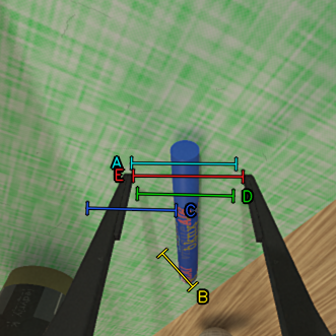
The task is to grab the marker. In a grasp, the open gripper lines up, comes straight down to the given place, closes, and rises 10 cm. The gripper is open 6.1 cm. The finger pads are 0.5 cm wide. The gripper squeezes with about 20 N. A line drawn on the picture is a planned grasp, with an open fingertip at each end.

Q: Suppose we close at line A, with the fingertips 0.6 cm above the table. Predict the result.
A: It's held firmly, and lifts cleanly.
